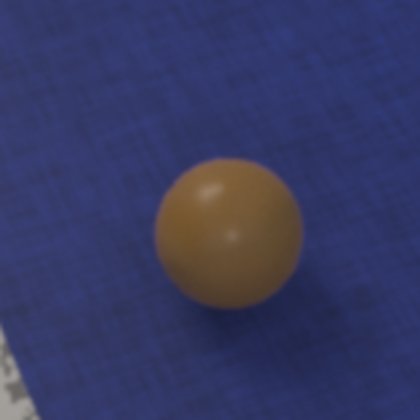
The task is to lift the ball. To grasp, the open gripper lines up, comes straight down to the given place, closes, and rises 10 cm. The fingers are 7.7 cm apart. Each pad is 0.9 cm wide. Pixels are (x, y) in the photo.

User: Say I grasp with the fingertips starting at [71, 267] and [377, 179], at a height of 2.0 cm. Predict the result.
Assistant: It's held firmly, and lifts cleanly.
